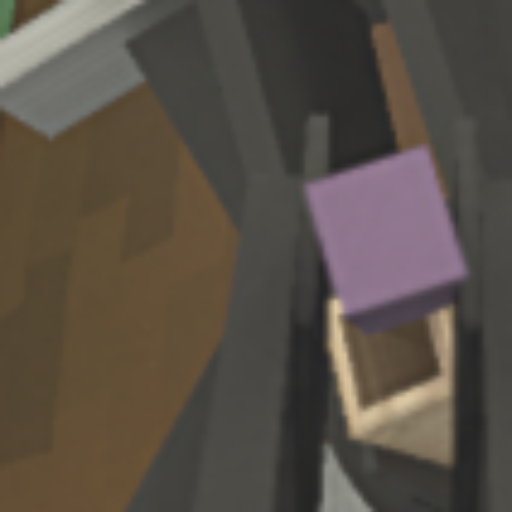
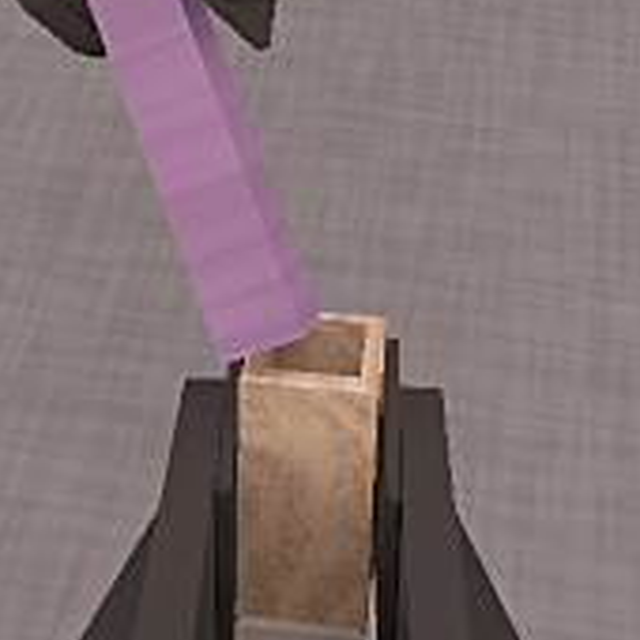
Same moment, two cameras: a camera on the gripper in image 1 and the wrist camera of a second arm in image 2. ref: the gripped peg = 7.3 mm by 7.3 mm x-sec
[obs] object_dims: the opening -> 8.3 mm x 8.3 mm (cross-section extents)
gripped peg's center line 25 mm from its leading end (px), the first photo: (391, 263)

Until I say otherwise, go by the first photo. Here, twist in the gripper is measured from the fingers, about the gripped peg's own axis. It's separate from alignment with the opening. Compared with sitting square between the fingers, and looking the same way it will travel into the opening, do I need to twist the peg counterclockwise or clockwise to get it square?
clockwise

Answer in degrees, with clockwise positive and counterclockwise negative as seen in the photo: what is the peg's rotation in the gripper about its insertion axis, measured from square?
-19°
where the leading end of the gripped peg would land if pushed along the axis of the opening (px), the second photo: (271, 367)
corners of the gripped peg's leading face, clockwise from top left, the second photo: (240, 341), (320, 313), (305, 336), (221, 364)
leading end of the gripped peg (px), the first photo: (394, 278)
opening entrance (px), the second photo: (315, 345)
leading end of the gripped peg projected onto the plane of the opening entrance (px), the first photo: (409, 284)
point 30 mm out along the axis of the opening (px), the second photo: (327, 13)

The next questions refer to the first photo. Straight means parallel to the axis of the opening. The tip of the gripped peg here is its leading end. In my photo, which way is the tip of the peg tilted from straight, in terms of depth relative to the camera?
Away from the camera
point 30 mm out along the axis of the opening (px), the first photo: (189, 273)

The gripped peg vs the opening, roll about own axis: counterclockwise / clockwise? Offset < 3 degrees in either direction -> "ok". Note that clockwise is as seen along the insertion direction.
ok
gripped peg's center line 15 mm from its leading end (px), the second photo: (207, 165)
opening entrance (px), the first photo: (389, 345)
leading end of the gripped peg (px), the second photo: (271, 338)
